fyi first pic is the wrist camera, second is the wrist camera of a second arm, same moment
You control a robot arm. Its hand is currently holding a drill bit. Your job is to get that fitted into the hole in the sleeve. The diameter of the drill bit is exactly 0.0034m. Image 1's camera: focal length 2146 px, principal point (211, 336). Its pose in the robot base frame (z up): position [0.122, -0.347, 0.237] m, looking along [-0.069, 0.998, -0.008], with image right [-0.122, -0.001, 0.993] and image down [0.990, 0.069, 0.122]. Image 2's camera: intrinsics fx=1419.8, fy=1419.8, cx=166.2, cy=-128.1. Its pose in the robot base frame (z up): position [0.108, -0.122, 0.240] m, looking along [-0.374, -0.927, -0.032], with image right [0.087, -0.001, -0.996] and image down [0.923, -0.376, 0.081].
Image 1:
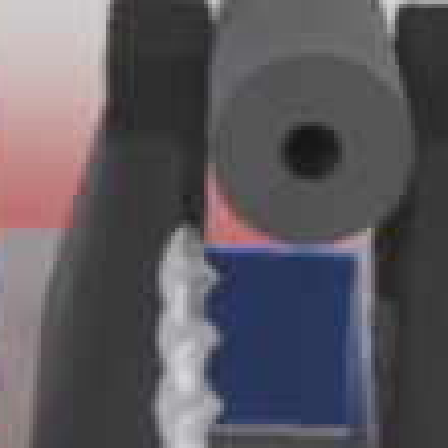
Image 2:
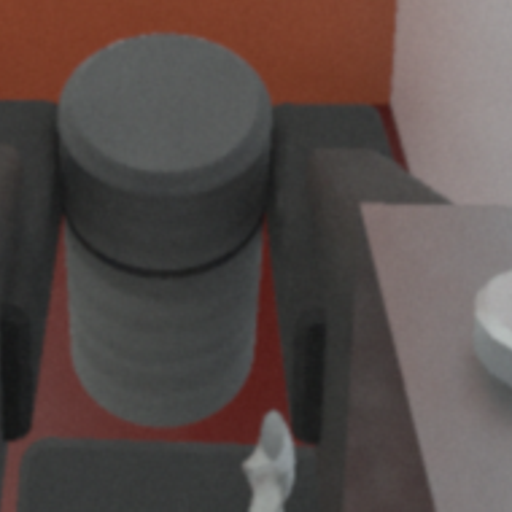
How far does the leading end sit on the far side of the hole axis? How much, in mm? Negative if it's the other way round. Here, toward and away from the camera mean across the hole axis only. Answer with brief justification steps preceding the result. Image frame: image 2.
Leading end at (273, 435), hole at (162, 342)
Gap along the axis ≈ 0.2 mm
Pushed straight in, it lands at (273, 434)
Its miss has a component of 83.1 px nearer to the camera
Scale that way ≈ 13.96 px/mm
Offset = 83.1 / 13.96 = 6.0 mm
Answer: -6.0
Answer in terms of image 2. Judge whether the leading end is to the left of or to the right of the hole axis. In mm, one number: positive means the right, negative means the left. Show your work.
Leading end at (273, 435), hole at (162, 342)
Gap along the axis ≈ 0.2 mm
Pushed straight in, it lands at (273, 434)
Its miss has a component of 115.5 px to the right
Scale that way ≈ 15.39 px/mm
Offset = 115.5 / 15.39 = 7.5 mm
Answer: 7.5
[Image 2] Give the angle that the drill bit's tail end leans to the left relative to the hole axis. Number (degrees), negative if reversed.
1
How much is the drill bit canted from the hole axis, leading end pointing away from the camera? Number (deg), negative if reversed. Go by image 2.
0
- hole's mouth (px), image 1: (311, 152)
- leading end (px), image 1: (189, 251)
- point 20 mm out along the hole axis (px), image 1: (325, 289)
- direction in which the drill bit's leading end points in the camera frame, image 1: [-0.01, -0.42, 0.91]
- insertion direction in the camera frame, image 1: [0.01, -0.42, 0.91]
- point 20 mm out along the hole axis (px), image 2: (160, 493)
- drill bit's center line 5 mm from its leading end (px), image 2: (267, 475)
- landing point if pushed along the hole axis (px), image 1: (189, 250)
